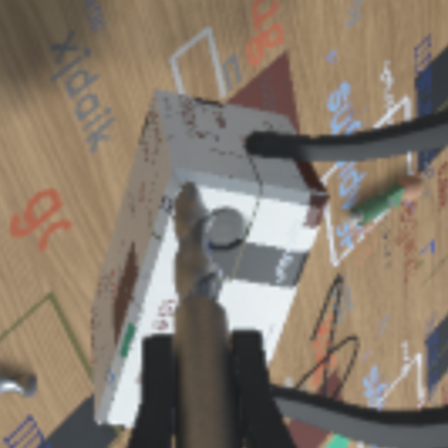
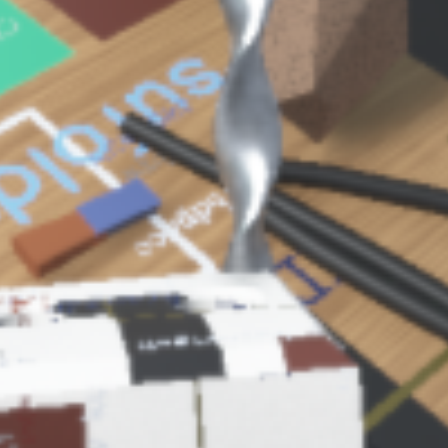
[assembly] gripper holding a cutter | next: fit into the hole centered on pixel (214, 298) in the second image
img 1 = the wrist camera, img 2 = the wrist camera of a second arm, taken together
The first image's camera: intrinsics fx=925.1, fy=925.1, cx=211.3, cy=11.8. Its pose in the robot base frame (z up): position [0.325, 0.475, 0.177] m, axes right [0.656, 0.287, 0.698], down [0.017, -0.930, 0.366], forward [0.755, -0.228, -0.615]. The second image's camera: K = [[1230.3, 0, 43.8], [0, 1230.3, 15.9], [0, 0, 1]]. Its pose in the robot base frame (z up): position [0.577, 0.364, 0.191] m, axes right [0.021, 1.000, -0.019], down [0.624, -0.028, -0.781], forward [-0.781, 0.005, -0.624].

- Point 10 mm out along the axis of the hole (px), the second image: [208, 216]
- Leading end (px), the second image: [248, 270]
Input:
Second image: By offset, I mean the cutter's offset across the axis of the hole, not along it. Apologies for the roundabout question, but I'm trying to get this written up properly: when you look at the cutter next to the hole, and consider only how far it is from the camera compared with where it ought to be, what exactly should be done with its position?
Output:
Move it closer to the camera
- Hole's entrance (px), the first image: [224, 228]
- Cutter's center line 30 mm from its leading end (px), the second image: [246, 38]
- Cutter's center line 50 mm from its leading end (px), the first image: [201, 325]
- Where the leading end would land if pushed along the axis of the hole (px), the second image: [249, 277]
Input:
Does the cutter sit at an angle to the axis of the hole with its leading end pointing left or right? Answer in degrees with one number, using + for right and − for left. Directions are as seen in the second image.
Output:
-4
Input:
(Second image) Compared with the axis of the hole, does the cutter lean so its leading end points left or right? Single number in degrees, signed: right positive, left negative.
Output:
-4
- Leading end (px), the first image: [193, 199]
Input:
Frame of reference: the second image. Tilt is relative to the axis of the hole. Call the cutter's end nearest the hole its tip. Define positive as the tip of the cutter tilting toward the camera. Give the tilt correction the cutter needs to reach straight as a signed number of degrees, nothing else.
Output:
-8
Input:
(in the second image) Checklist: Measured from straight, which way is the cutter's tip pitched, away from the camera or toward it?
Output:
The tip is pitched 8° toward the camera.
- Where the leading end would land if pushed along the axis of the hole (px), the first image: [192, 197]
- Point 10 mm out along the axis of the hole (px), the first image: [231, 253]
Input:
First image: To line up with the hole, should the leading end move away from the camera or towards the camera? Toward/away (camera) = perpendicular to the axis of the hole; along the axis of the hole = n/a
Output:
Away
